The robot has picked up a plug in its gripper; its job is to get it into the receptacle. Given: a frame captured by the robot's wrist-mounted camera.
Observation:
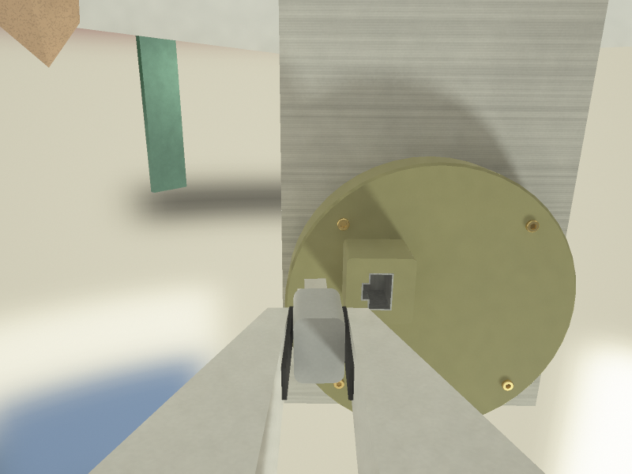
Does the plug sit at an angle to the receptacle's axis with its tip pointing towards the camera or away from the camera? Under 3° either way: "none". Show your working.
If it were straight, the plug would be seen about 25° from end-on
It's seen about 24° from end-on
Its rear end leans 25 - 24 = 1° towards the camera, so its tip points away from the camera
=> none
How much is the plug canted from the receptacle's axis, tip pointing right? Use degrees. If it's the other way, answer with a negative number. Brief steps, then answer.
Tip at (315, 295)
30 mm back along its center line: (318, 345)
If it were straight, that would be at (314, 346)
The difference has a component of 4.7 px right
At about 4.02 px/mm, that's 4.7 / 4.02 = 1.2 mm
Its rear end leans asin(1.2 / 30) = 2° that way, so its tip points left
=> -2
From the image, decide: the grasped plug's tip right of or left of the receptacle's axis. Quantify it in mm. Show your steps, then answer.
Tip at (315, 295), receptacle at (380, 292)
Gap along the axis ≈ 2.5 mm
Pushed straight in, it lands at (315, 292)
Its miss has a component of 64.7 px left
Scale that way ≈ 3.16 px/mm
Offset = 64.7 / 3.16 = 20.5 mm
=> 20.5 mm left
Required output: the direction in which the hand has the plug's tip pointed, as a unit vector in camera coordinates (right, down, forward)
[-0.03, -0.28, 0.96]
